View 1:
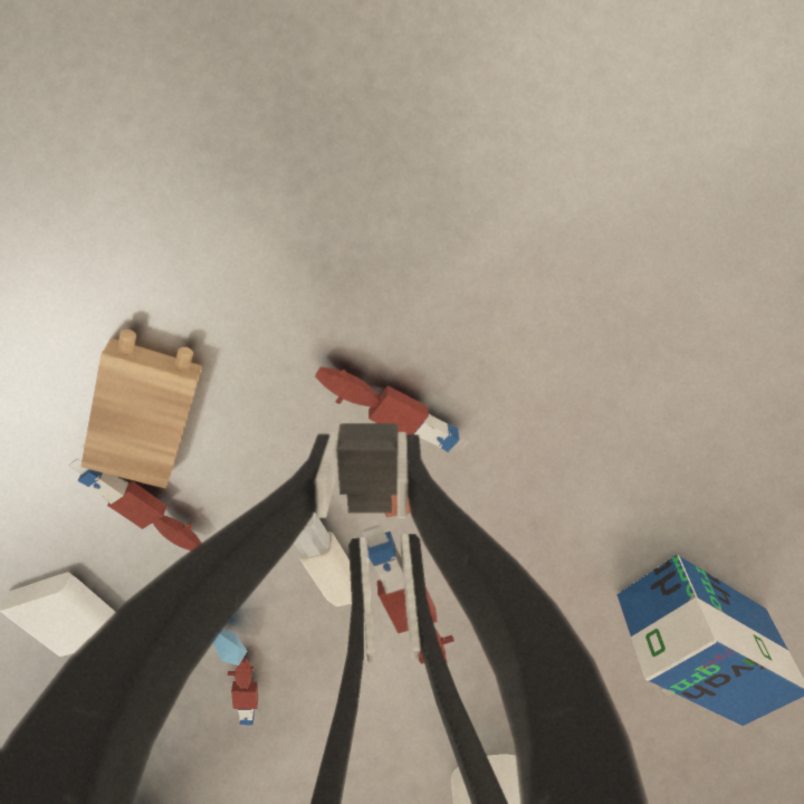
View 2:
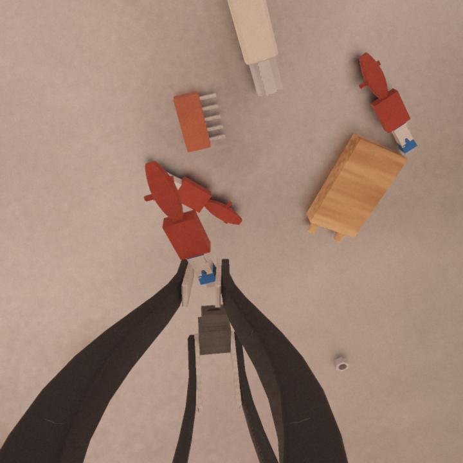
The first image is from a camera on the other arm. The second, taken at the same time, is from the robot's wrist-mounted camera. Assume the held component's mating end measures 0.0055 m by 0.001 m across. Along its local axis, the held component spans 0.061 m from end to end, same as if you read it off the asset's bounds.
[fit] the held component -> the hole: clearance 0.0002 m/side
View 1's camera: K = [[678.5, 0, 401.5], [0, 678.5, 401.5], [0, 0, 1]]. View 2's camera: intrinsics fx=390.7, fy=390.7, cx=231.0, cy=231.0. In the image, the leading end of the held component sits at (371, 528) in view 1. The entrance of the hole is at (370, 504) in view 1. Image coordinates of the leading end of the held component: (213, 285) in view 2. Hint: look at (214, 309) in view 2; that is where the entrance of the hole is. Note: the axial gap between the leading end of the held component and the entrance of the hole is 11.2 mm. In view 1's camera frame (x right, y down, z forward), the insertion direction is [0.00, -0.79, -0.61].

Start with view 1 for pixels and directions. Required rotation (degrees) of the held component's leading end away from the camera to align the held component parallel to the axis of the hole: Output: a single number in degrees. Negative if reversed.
-7
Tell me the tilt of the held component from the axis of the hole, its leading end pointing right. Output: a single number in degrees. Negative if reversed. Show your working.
Leading end at (371, 528)
20 mm back along its center line: (396, 579)
If it were straight, that would be at (373, 576)
The difference has a component of 23.3 px right
At about 3.58 px/mm, that's 23.3 / 3.58 = 6.5 mm
Its back end leans asin(6.5 / 20) = 19° that way, so its leading end points left
Final answer: -19
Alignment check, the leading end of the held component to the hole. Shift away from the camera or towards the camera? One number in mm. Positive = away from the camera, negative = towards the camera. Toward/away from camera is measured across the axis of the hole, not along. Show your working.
View 1: leading end at (371, 528), hole at (370, 504)
View 2: leading end at (213, 285), hole at (214, 309)
Let g be the gap along the axis, d the offset away from view 1's camera, and s the offset to the right in view 1
s ≈ 0.0 mm
In view 1 it looks 6.0 mm out along the axis: 0.69 g - 0.72 d = 6.0
In view 2 it looks 9.7 mm out along the axis: 0.73 g + 0.69 d = 9.7
Solving: g = 11.1 mm, d = 2.3 mm
Final answer: -2.3
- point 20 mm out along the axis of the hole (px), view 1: (372, 557)
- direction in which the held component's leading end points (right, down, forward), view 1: [-0.33, -0.81, -0.49]
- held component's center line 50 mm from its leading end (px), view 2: (164, 190)
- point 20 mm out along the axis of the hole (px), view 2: (213, 272)
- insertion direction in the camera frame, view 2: [-0.02, 0.85, 0.53]
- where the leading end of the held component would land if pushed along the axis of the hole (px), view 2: (213, 305)
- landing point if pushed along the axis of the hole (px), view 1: (370, 498)
